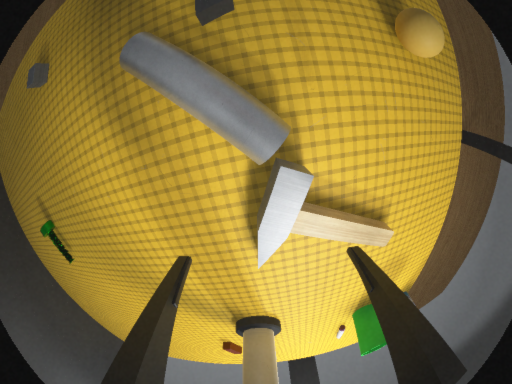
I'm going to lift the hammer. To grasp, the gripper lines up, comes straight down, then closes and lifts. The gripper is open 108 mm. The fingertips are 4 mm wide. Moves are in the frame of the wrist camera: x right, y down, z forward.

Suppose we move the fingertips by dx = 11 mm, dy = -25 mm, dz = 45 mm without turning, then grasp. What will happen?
It's held firmly, and lifts cleanly.

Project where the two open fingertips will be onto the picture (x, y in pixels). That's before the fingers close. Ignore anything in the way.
(218, 214) and (335, 208)

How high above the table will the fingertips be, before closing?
20 mm

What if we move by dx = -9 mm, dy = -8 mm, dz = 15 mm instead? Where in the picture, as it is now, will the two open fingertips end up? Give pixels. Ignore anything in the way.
(186, 240) and (328, 234)

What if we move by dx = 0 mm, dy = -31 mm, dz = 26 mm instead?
(200, 209) and (334, 203)

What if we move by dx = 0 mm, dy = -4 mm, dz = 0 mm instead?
(191, 252) and (347, 243)

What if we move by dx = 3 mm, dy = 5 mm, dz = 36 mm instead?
(209, 248) and (330, 242)

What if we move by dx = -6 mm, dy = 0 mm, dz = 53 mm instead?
(204, 238) and (315, 233)

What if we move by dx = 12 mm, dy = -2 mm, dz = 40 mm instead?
(219, 241) and (337, 233)

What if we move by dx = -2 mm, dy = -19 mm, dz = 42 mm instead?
(204, 220) and (324, 215)
